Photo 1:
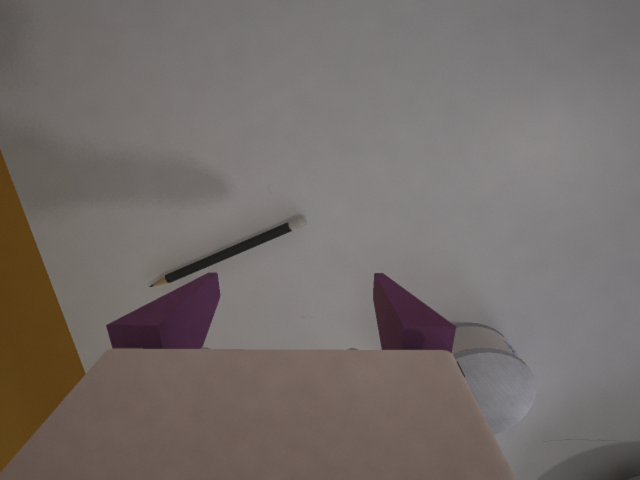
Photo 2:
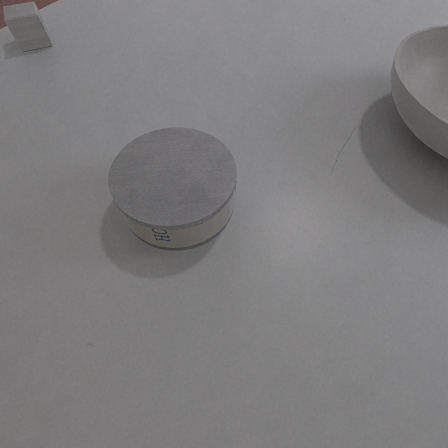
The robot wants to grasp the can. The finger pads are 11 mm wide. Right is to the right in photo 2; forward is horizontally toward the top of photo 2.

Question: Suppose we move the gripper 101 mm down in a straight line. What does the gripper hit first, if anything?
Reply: Nothing
